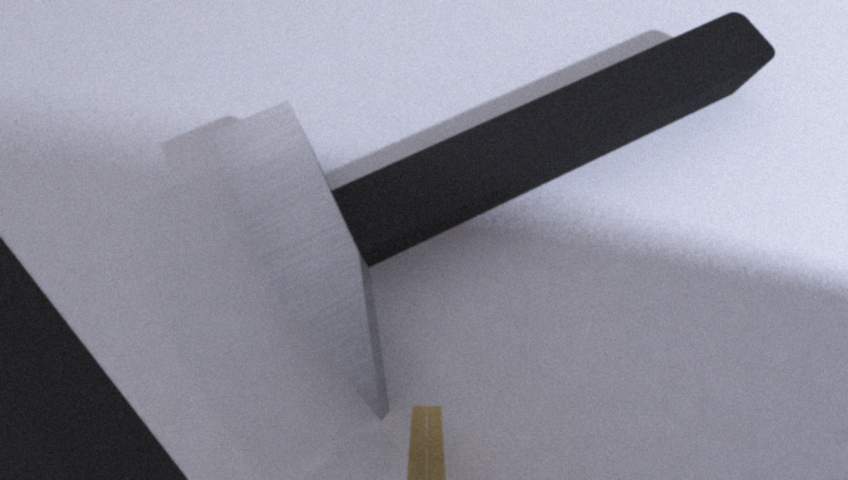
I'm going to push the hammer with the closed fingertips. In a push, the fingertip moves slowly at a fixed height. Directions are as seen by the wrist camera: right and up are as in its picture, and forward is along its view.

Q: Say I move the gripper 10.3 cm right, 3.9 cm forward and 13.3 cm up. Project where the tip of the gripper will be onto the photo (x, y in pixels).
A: [675, 58]

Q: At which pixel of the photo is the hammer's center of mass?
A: [334, 225]

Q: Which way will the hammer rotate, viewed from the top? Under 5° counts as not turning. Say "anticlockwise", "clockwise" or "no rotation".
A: anticlockwise
